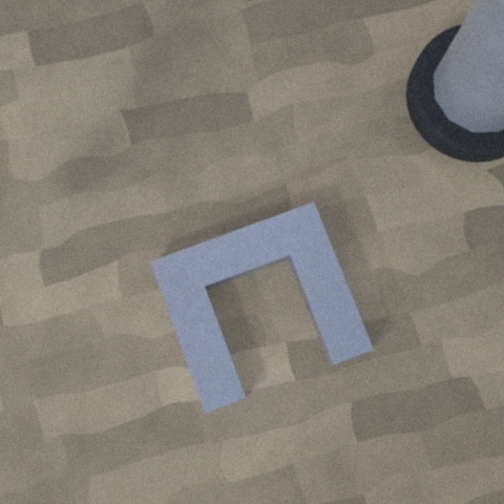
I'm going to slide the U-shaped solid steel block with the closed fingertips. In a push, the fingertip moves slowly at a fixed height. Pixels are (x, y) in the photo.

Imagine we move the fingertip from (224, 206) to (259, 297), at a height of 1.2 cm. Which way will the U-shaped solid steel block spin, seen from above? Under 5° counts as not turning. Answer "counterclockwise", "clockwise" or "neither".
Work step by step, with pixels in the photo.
In the photo, it goes mostly down.
The center of mass is at (255, 294).
The push's line passes through the center of mass.
Pushing down, through the center of mass, slides it with almost no turn.
Answer: neither
